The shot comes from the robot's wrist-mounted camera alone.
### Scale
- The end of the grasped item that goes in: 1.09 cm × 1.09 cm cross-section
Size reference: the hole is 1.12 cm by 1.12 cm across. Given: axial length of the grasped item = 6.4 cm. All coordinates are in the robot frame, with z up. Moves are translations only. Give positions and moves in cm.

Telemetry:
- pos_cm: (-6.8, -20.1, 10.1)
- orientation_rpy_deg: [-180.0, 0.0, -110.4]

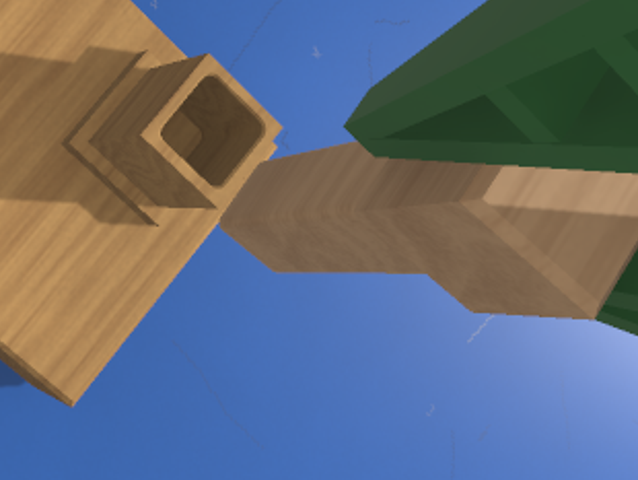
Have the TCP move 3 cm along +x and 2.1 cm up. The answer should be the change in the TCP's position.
(3.0, 0.0, 2.1)
